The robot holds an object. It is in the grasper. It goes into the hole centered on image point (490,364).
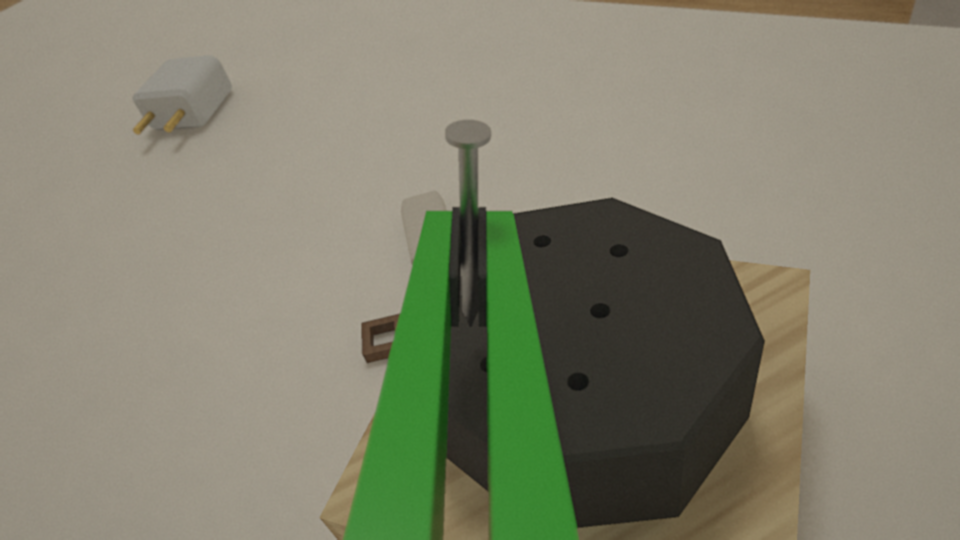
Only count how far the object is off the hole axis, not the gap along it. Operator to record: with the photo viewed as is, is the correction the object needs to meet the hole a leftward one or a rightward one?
Rightward
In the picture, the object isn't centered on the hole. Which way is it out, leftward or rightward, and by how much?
Leftward, 1.6 mm
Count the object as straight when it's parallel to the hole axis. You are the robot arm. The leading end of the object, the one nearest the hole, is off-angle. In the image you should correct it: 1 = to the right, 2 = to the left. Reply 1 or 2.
1
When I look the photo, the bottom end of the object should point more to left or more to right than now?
right
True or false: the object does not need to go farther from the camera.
True
